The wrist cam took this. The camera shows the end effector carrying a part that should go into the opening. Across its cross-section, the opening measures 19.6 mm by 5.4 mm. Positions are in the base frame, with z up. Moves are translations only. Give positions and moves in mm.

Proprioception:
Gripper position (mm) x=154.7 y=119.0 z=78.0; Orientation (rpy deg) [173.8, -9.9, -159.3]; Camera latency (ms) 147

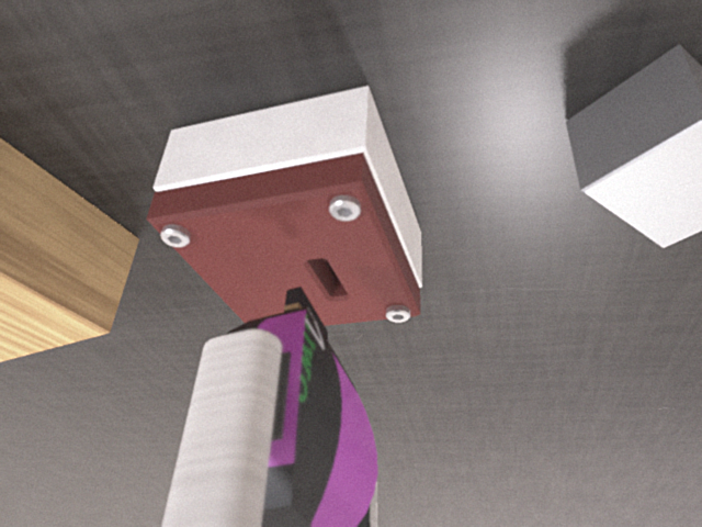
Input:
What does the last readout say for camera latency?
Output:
147 ms
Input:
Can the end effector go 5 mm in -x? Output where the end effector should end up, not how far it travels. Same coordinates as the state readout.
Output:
x=149.7 y=119.0 z=78.0
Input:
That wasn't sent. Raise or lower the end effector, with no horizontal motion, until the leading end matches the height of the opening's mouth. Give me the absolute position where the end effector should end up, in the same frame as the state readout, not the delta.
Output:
x=154.7 y=119.0 z=62.2
